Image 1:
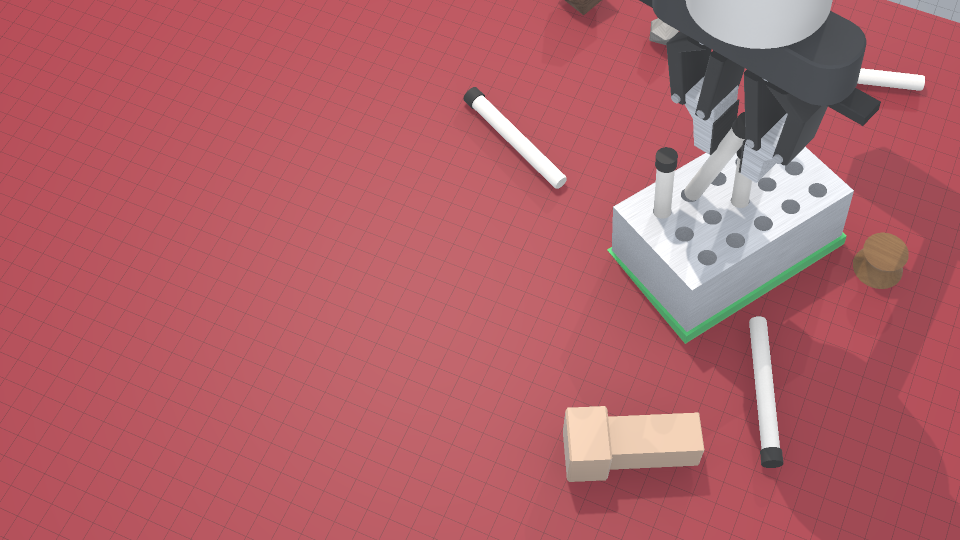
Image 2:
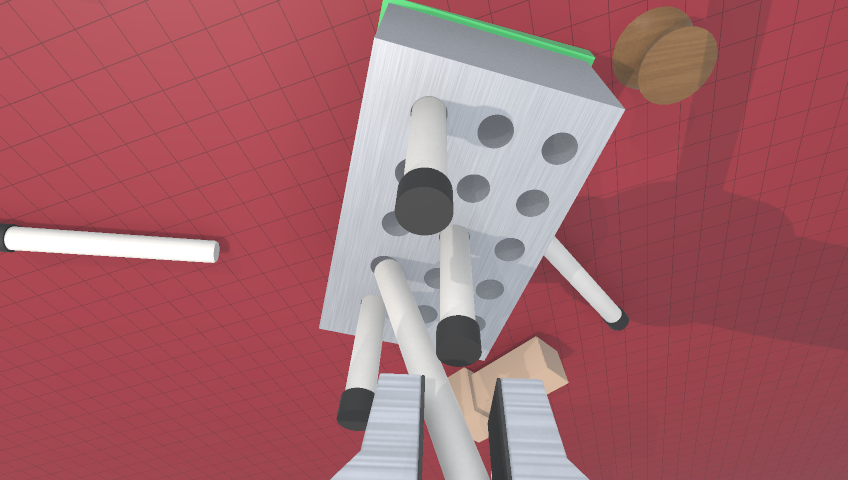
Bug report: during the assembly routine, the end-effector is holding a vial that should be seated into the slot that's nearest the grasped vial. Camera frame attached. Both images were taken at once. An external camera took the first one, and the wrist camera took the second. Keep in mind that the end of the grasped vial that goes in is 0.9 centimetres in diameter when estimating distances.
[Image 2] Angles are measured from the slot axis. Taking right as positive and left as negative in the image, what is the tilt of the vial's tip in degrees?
-19°
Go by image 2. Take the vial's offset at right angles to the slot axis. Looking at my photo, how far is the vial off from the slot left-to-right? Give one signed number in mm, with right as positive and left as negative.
+1 mm
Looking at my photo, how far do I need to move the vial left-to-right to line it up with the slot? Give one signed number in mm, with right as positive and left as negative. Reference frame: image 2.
-1 mm
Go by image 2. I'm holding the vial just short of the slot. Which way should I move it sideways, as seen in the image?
Left.
